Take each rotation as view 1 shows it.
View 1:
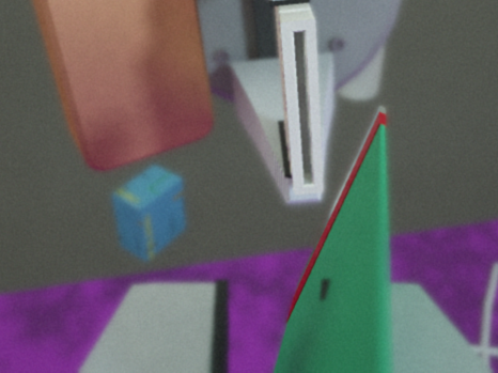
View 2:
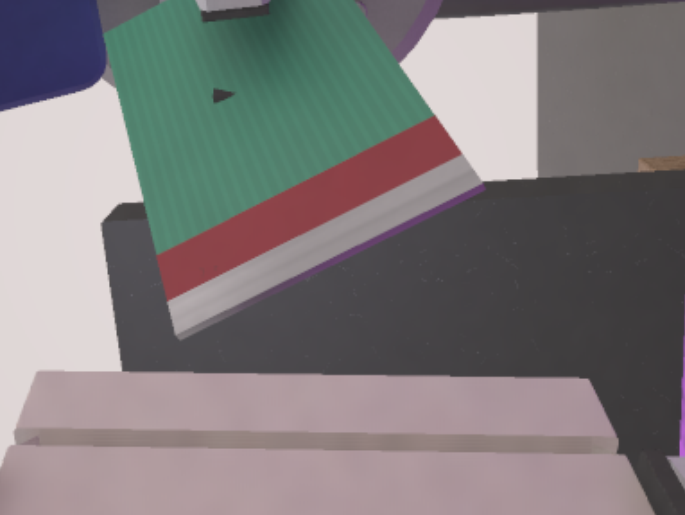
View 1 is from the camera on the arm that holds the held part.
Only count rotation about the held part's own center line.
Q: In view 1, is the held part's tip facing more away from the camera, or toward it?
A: away
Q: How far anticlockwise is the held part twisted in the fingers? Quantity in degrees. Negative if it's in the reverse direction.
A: -20
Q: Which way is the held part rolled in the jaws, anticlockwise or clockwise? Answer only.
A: clockwise
